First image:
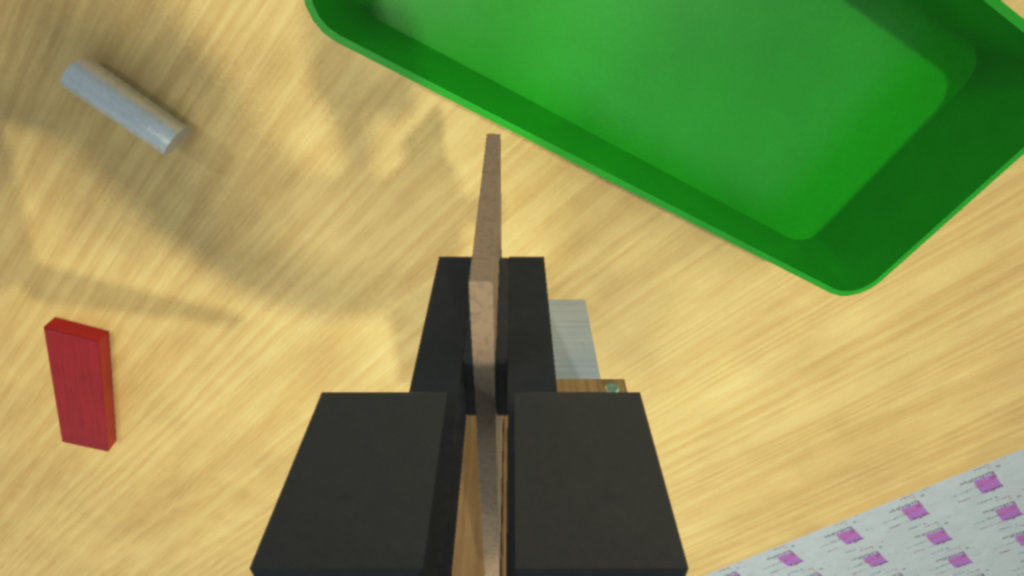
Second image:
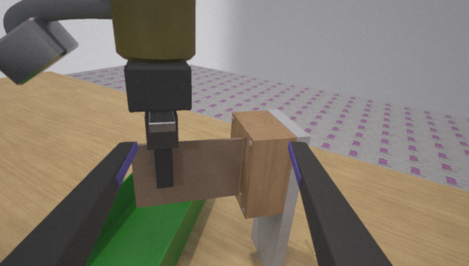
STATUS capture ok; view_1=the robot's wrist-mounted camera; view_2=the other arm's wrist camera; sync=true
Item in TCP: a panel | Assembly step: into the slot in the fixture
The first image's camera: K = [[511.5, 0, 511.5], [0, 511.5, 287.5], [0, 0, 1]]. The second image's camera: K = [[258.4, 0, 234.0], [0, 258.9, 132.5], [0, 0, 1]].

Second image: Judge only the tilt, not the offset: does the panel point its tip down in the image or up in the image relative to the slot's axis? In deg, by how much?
0 degrees

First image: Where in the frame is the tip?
[495, 483]

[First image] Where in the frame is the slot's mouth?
[496, 490]

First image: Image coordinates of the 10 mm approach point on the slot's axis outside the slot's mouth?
[495, 468]

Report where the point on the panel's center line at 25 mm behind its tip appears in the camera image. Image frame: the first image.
[494, 426]

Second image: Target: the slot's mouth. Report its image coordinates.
[242, 167]

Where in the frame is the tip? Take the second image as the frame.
[239, 167]

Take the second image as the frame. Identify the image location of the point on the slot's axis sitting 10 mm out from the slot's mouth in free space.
[232, 168]

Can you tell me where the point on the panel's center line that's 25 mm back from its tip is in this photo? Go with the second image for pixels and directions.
[212, 170]

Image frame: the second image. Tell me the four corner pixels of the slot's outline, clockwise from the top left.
[244, 136], [246, 138], [240, 195], [239, 192]

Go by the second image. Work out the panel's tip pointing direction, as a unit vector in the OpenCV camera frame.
[0.96, -0.05, 0.28]

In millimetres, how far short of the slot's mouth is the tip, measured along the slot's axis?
3 mm

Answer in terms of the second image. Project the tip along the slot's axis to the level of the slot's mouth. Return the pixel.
[242, 167]

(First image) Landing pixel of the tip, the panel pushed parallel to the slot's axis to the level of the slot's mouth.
[496, 489]
